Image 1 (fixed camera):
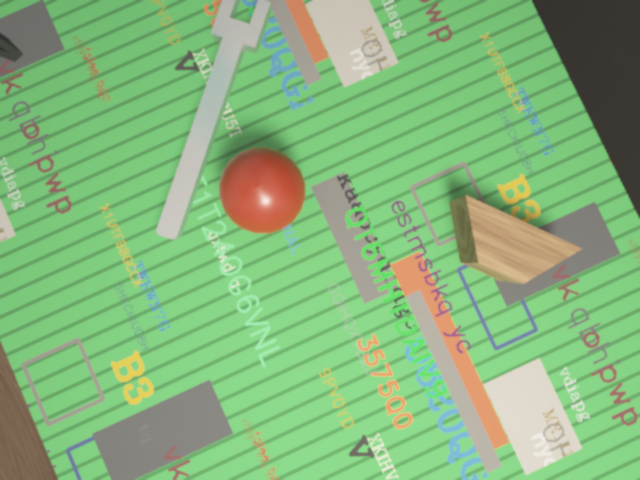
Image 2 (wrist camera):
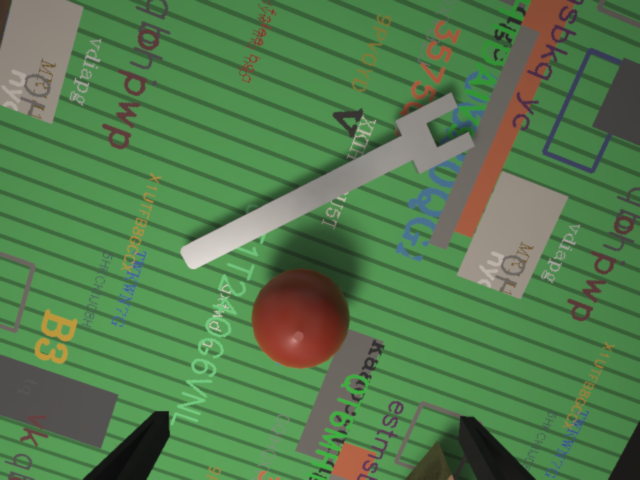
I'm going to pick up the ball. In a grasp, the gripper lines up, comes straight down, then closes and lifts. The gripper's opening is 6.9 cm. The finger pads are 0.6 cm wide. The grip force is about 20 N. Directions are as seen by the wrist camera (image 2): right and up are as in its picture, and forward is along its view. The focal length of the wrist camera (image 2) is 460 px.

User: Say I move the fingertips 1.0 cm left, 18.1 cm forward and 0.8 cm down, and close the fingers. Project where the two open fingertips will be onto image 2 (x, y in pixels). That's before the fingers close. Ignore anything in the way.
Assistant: (247, 322) and (356, 324)

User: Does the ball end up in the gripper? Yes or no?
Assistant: Yes
